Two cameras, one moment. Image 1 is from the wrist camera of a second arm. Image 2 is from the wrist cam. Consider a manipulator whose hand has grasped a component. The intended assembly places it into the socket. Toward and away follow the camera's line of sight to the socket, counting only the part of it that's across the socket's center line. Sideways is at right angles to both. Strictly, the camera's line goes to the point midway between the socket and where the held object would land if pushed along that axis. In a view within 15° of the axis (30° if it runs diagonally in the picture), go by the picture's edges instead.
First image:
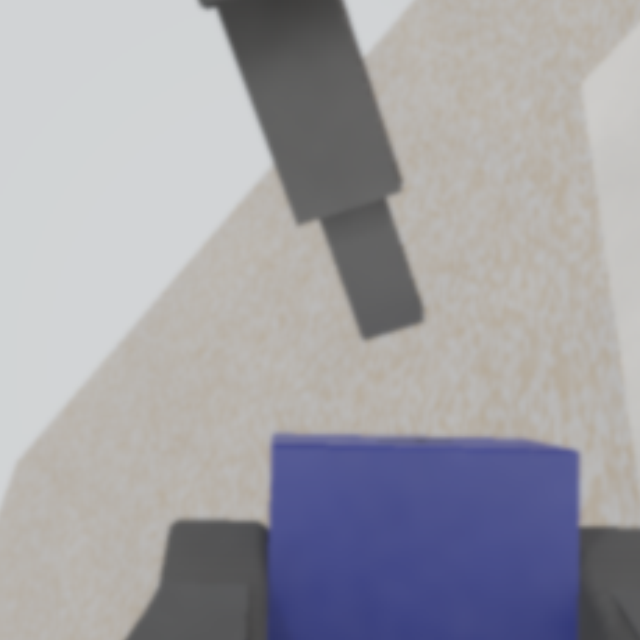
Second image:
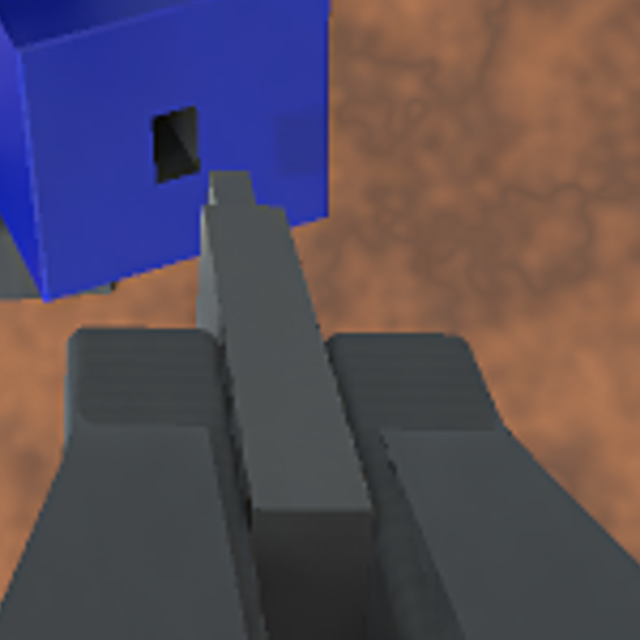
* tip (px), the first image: (394, 327)
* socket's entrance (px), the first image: (413, 440)
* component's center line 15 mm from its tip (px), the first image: (338, 167)
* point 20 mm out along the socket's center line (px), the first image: (418, 213)
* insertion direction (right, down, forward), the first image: [-0.02, 1.00, -0.02]
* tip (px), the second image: (226, 208)
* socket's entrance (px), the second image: (176, 145)
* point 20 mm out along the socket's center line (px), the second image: (284, 321)
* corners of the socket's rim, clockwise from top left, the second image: (151, 117), (197, 104), (200, 171), (155, 184)
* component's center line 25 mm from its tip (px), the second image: (256, 357)
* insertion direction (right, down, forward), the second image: [-0.36, -0.60, 0.71]
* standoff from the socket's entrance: 9.9 mm
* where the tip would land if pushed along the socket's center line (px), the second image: (174, 125)
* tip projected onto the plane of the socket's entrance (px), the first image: (392, 440)

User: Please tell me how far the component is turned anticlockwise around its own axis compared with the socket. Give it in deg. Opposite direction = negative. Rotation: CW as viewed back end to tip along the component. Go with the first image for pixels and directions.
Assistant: -10

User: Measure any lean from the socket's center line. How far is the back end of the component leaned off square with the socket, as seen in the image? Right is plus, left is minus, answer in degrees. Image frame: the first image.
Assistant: -20°

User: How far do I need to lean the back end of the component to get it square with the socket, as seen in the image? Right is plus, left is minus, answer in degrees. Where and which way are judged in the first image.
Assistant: 20°

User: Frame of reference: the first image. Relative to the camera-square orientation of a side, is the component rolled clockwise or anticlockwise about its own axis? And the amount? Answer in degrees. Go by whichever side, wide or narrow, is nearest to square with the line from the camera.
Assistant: 7 deg clockwise

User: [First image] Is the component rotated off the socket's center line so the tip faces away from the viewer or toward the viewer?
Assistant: away

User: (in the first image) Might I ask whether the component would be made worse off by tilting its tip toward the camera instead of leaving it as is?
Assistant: No

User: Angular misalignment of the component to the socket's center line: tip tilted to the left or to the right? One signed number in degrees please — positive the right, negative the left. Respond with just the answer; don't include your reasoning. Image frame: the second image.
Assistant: 7

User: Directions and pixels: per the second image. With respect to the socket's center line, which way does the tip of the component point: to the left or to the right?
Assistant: right
